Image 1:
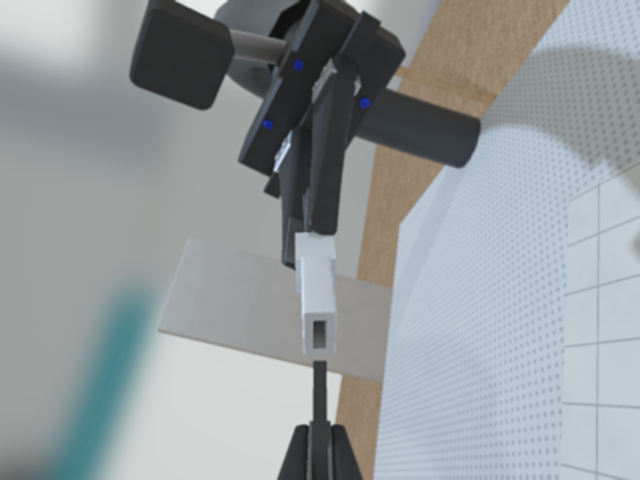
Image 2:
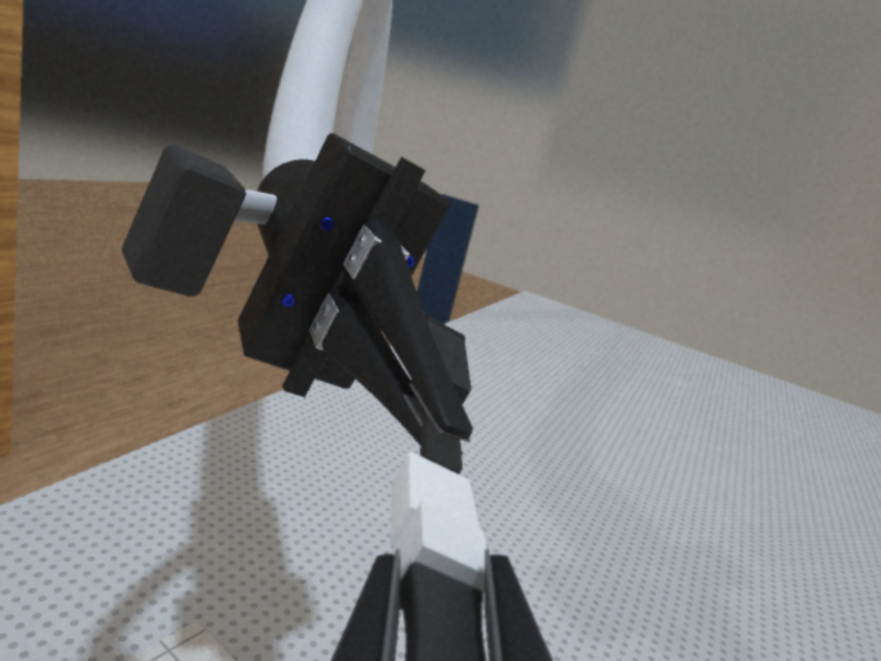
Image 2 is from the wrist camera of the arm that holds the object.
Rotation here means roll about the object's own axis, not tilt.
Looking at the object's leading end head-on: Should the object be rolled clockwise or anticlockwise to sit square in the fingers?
clockwise

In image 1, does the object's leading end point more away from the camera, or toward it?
toward

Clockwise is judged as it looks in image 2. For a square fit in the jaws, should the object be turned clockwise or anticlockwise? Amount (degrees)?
28° anticlockwise
